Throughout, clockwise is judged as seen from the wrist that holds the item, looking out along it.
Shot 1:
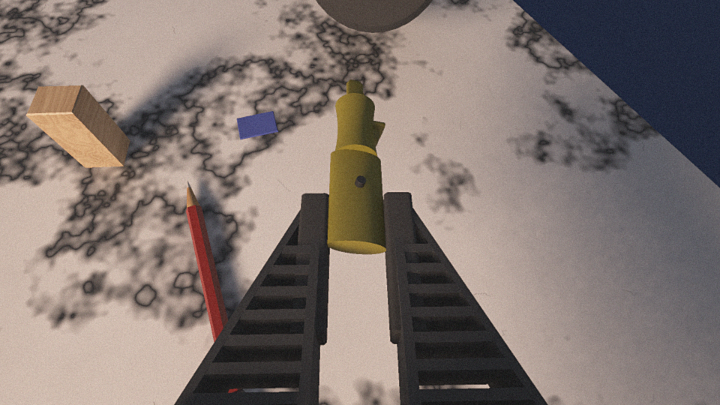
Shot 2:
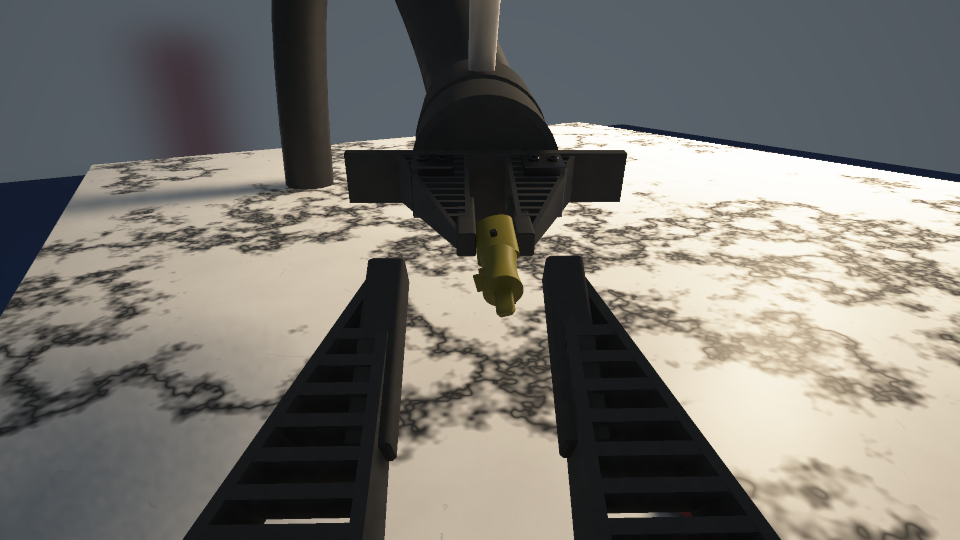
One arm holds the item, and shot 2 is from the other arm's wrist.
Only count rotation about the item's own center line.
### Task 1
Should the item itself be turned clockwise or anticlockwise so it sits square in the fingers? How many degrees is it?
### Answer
Anticlockwise, 14.9°
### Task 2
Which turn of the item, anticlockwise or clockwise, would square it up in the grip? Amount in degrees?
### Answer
Anticlockwise, 14.9°
